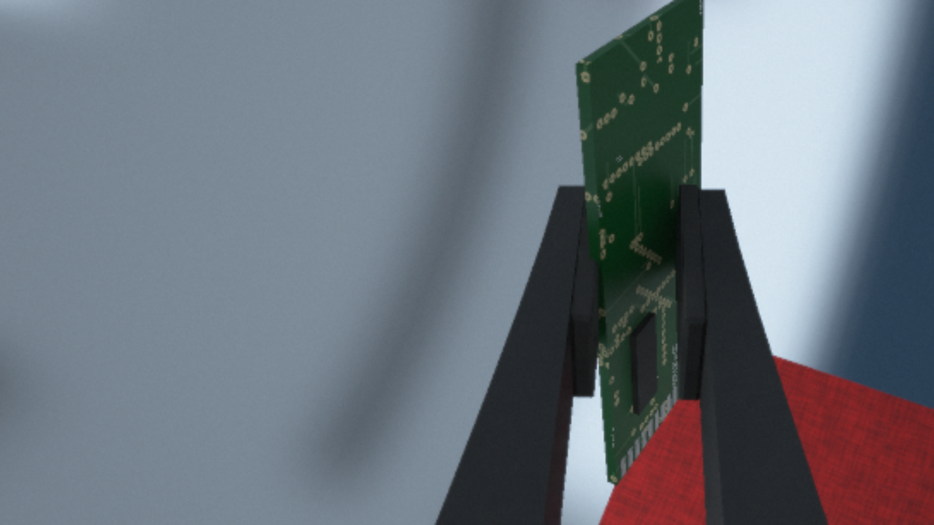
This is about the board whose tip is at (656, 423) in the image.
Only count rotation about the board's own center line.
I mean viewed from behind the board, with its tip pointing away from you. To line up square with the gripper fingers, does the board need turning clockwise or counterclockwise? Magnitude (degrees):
counterclockwise, 28°
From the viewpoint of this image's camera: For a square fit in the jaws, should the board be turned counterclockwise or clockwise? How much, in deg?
counterclockwise, 28°
